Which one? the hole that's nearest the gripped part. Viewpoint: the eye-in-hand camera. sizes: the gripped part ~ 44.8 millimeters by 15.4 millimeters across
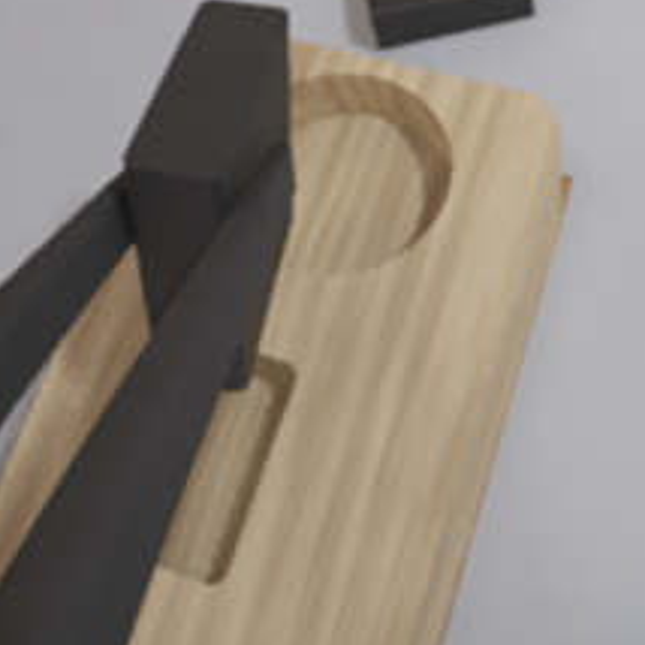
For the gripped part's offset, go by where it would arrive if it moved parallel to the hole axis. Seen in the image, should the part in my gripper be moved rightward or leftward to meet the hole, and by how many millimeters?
Leftward, 7.5 mm

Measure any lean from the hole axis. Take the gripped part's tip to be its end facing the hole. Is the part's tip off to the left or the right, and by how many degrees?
The left, 5°

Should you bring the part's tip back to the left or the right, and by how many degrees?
The right, 5°

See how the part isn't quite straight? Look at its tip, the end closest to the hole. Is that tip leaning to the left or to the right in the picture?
Left

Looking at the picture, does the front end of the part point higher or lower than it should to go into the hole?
lower

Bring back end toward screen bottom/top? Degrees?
Toward screen bottom, 21°

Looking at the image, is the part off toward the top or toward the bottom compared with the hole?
It's off toward the top of the image.

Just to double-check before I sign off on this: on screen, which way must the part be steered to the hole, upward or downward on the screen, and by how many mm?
Downward, 21.0 mm

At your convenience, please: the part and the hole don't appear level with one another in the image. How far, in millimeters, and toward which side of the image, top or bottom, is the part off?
Toward the top, 21.0 mm

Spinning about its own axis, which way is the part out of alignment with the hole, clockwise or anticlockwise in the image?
It's out anticlockwise.

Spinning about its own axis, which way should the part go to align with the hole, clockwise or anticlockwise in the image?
It should go clockwise.
